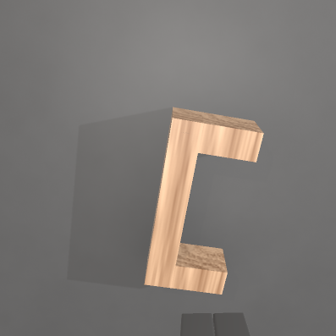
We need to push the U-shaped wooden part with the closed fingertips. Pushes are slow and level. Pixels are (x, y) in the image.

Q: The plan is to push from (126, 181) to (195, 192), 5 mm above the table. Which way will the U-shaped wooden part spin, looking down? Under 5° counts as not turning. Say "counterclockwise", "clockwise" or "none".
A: clockwise
